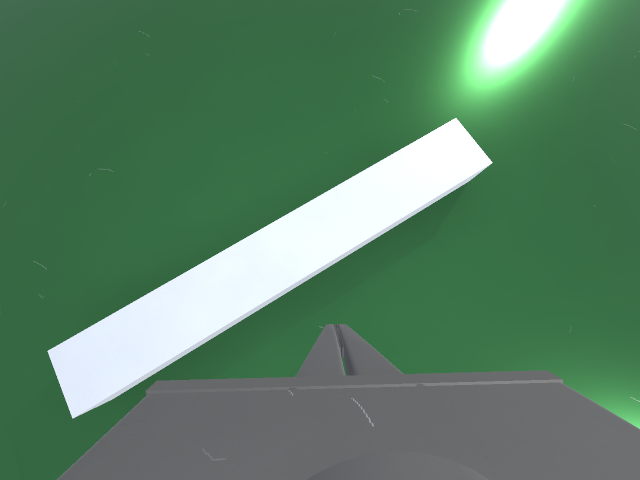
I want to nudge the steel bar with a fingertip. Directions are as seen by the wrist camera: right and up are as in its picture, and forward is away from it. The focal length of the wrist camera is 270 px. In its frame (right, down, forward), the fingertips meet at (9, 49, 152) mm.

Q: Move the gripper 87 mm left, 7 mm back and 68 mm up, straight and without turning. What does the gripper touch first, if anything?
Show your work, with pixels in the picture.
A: Path of the gripper's tip: (335, 327) to (175, 204)
Height above the table: 15 mm to 36 mm
After 31 mm, a finger hits the steel bar at (281, 291).
Answer: The steel bar

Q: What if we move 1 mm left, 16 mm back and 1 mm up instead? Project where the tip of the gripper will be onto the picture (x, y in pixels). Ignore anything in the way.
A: (336, 335)

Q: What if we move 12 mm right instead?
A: (356, 327)
